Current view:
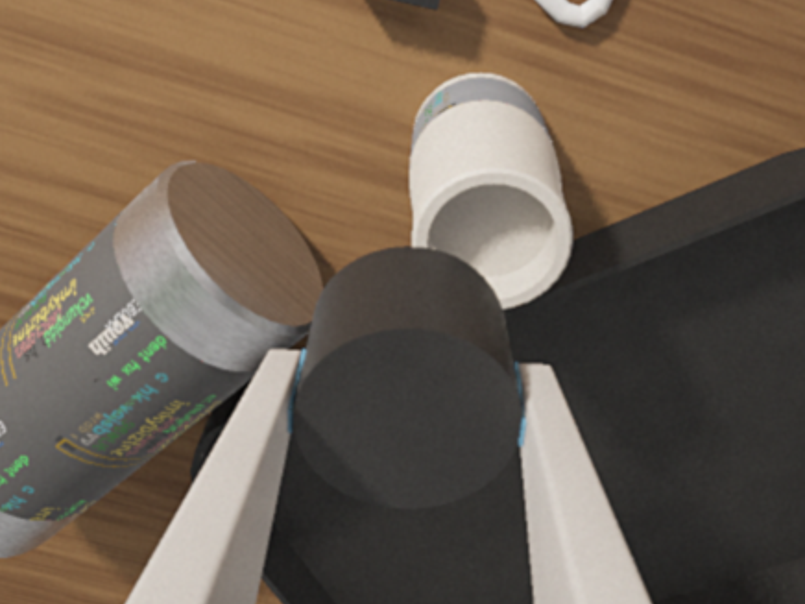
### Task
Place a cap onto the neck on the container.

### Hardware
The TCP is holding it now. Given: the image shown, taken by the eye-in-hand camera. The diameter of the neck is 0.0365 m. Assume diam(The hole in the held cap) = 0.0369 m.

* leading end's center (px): (408, 330)
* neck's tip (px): (492, 243)
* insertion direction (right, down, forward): [0.03, -0.45, 0.89]
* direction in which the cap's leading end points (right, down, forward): [0.00, -0.44, 0.90]
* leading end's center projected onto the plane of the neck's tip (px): (411, 289)
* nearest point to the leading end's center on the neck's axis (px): (497, 281)
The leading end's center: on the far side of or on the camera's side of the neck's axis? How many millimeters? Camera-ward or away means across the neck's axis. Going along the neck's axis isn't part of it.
11.8 mm to the far side
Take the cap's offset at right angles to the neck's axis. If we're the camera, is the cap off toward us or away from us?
away from us
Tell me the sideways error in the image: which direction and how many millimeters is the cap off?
Left, 19.0 mm
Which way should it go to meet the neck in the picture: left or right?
Right
